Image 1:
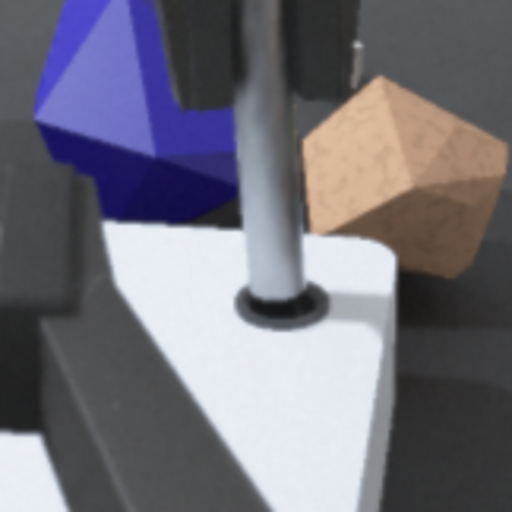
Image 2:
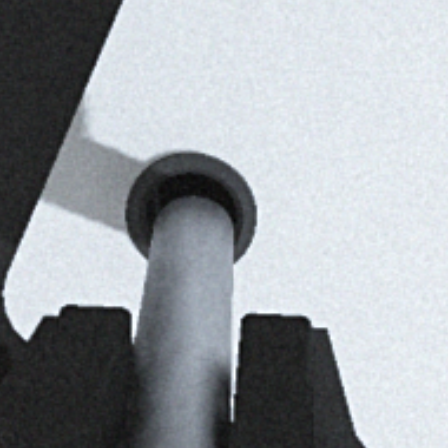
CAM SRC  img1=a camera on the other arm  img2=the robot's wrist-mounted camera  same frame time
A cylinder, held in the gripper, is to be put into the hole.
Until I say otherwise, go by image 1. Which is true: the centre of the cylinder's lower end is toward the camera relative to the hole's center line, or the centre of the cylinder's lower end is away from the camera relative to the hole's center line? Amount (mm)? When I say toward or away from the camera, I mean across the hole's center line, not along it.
1 mm away
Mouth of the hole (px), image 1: x=281, y=299
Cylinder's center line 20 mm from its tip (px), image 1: x=269, y=176
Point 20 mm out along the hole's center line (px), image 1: x=279, y=192
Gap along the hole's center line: 2 mm
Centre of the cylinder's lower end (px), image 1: x=277, y=284
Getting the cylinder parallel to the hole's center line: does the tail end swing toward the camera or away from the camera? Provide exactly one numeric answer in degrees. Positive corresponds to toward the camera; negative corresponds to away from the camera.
+1.1
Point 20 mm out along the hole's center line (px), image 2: x=178, y=281
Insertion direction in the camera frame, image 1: [0.06, 0.92, 0.39]
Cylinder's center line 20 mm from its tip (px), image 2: x=187, y=304
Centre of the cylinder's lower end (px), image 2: x=193, y=233
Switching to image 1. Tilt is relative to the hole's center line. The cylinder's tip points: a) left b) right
b
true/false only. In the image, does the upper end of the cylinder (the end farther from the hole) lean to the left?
true
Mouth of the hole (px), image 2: x=191, y=217
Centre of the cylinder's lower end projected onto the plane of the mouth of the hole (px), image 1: x=277, y=296
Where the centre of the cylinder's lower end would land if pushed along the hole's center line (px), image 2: x=194, y=226
